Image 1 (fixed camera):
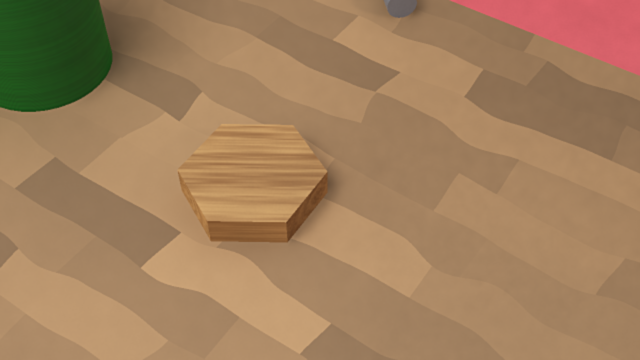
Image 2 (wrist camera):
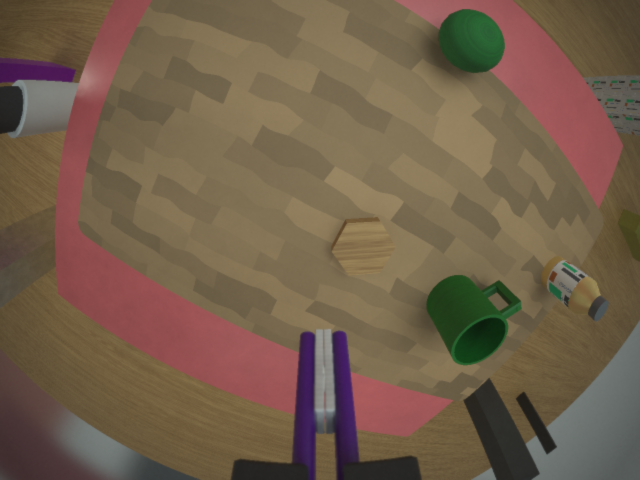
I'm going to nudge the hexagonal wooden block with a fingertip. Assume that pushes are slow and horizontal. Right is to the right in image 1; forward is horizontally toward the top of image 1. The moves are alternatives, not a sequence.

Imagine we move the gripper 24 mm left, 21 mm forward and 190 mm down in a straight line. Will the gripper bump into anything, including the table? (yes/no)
yes

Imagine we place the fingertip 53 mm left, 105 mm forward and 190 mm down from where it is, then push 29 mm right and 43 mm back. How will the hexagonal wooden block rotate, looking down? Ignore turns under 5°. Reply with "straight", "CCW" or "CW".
CW

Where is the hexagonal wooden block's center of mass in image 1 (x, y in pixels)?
(253, 181)

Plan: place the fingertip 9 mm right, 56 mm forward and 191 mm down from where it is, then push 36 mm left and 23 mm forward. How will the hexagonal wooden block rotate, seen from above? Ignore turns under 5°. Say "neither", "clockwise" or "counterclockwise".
counterclockwise

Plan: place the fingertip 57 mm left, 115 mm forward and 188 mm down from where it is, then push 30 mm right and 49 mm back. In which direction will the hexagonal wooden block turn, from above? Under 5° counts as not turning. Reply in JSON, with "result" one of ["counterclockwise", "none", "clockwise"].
{"result": "clockwise"}

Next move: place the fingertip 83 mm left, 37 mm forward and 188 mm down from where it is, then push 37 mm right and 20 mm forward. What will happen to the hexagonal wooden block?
It slides, and turns clockwise by about 30° (seen from above).

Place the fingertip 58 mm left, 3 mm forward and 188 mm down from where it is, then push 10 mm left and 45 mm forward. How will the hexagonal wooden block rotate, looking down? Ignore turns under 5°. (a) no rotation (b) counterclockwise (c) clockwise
c

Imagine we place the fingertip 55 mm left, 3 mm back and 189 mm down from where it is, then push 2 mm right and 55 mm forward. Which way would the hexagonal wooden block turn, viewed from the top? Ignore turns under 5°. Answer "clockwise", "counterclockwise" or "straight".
clockwise
